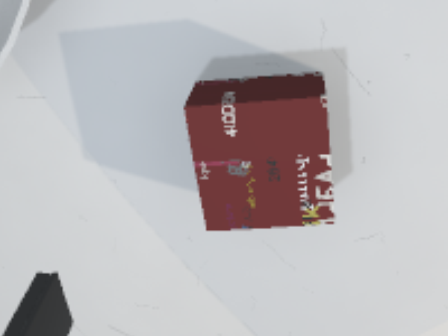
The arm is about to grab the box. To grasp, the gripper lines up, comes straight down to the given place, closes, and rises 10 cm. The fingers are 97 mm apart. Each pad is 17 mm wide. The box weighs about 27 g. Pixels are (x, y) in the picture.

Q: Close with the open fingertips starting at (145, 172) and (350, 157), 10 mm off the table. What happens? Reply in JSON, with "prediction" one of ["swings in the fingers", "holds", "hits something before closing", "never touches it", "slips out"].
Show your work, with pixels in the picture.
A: Way in: clear.
The fingers overlap it by 20 mm from their tips.
Width at the pads: 58 mm
Once gripped, the pads press on it head-on.
Weight: about 27 g
Center of mass: (264, 152), 9 mm horizontally from the middle of where it's gripped
The pads can hold that.
Answer: {"prediction": "holds"}
